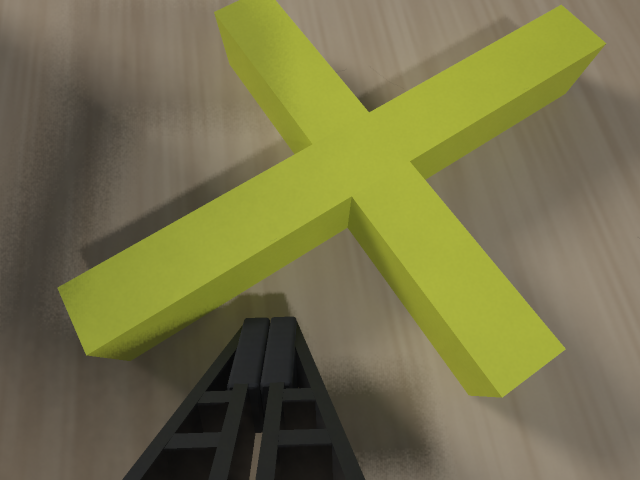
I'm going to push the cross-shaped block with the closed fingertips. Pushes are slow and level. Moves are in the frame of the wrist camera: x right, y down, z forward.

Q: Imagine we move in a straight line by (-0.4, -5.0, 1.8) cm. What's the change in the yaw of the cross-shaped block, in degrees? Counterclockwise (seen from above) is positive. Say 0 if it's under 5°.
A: -29
